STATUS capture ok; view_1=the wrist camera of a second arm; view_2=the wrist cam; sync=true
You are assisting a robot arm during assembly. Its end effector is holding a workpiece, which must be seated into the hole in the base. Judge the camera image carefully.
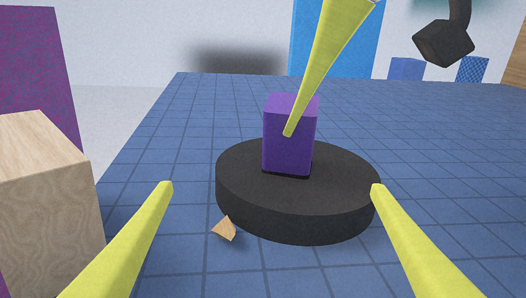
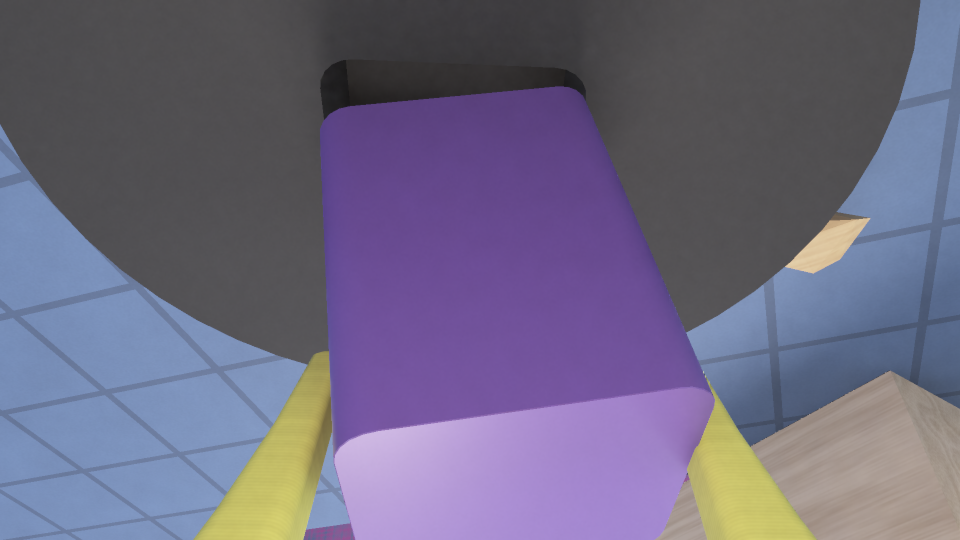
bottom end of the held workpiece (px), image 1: (287, 159)
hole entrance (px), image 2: (451, 169)
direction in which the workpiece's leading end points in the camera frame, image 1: [-0.02, 0.83, 0.55]
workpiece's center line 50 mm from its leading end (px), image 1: (291, 115)
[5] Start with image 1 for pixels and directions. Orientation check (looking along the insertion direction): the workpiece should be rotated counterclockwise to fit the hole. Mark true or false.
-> False
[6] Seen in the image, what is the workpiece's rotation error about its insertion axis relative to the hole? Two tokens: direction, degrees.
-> anticlockwise 3
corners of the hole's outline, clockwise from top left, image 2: (316, 57), (591, 69), (558, 258), (340, 250)
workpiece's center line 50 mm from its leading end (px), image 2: (506, 426)
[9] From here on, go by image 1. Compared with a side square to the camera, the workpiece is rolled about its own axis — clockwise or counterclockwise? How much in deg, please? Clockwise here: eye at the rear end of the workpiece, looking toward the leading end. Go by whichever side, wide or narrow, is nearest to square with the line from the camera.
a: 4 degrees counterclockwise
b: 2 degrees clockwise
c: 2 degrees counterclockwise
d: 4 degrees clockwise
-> d
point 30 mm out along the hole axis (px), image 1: (290, 138)
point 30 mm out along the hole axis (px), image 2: (446, 283)
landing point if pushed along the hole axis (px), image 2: (458, 172)
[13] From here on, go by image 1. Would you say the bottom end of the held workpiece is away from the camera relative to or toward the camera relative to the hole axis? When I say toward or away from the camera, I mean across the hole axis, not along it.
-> toward
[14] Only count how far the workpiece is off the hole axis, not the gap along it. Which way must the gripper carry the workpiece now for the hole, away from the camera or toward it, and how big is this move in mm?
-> Away from the camera, 1 mm.
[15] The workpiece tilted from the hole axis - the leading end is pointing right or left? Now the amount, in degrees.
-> right, 1 degree
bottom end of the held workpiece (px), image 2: (457, 199)
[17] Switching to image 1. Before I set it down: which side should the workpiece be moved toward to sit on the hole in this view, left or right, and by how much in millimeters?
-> Right, 1 millimeter
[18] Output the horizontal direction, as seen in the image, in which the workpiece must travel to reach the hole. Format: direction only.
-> right
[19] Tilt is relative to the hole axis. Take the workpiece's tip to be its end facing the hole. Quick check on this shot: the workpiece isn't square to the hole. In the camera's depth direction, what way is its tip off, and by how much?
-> Away from the camera, 10°
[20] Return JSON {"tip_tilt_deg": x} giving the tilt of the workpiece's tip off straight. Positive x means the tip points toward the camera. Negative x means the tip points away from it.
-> {"tip_tilt_deg": -10}
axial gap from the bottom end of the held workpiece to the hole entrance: 8 mm
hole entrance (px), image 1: (287, 165)
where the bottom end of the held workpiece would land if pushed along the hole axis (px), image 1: (287, 166)
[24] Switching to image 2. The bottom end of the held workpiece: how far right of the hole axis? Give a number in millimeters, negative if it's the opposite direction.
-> 1
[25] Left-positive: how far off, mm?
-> -1 mm
